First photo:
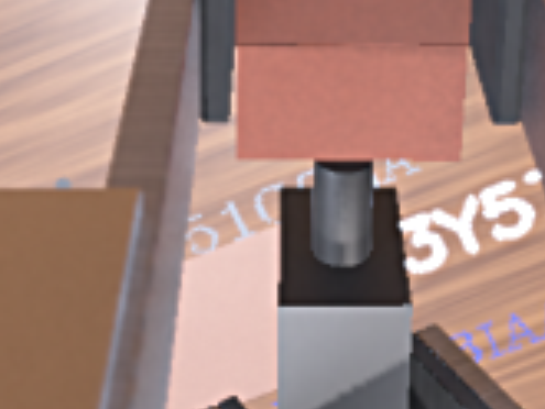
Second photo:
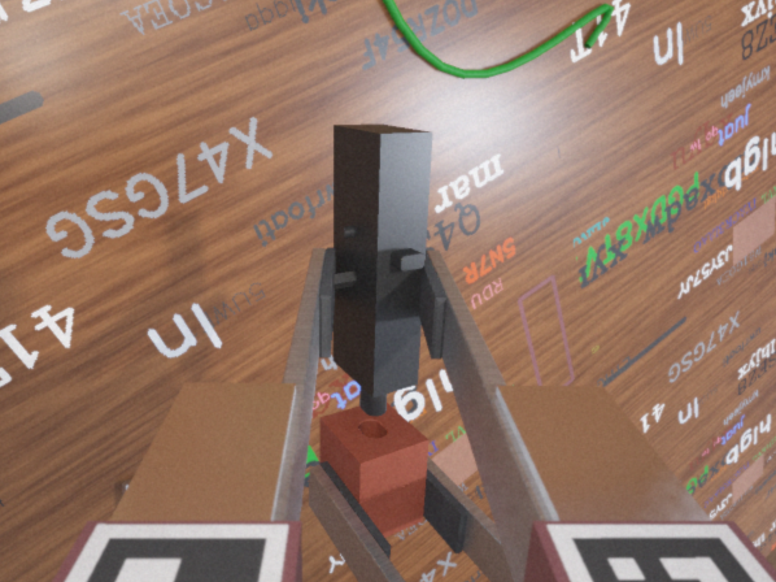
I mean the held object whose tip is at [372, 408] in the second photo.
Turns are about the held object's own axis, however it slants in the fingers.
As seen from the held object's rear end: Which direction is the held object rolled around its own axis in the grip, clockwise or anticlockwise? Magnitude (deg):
anticlockwise, 29°
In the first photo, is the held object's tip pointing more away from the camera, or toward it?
toward
